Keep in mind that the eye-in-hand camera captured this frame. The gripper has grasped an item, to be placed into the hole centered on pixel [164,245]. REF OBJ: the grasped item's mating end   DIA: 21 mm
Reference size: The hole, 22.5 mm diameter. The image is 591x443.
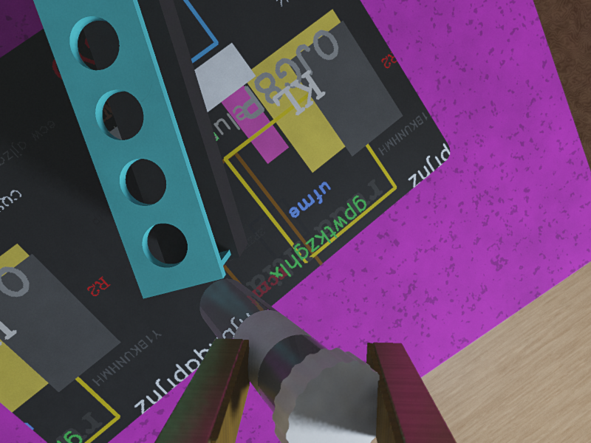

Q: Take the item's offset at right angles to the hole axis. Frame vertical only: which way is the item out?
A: Toward the bottom

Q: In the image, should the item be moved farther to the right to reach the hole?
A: No

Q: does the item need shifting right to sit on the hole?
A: no

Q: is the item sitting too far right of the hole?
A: yes

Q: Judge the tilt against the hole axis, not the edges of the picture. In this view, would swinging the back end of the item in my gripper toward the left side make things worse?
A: No

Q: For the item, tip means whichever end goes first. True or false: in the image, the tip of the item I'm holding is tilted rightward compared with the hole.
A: False

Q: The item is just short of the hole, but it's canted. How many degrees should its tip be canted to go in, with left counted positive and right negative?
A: -29°

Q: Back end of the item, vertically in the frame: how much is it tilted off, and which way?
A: 4°, up

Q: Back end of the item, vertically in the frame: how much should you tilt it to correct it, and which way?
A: 4°, down

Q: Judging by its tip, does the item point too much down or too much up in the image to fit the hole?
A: down
